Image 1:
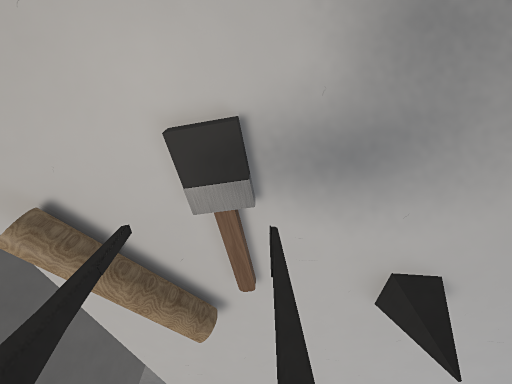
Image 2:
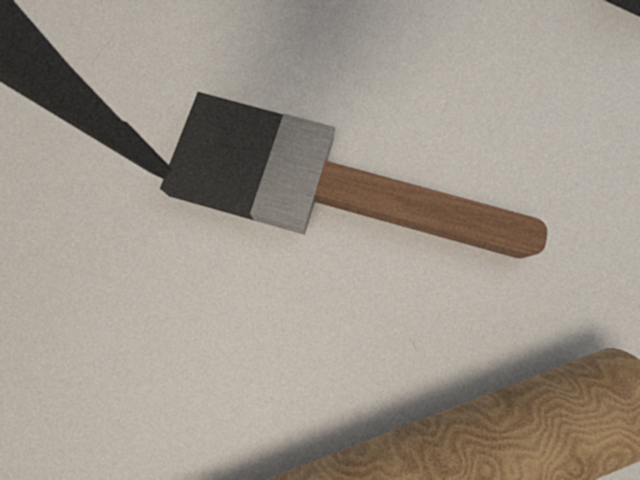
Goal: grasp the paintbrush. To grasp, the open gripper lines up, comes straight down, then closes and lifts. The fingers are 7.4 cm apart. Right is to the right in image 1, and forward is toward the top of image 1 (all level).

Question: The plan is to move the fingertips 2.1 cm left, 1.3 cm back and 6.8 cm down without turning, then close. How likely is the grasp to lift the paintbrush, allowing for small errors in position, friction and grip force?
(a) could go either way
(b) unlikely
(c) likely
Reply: b
